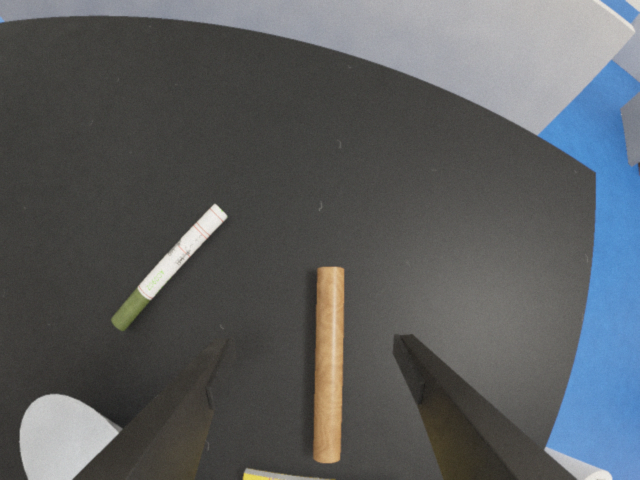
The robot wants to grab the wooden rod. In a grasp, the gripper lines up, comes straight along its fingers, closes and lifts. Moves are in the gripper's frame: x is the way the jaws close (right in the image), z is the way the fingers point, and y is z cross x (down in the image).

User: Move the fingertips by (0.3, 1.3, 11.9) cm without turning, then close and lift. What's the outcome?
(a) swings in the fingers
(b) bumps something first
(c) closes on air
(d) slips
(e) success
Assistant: e
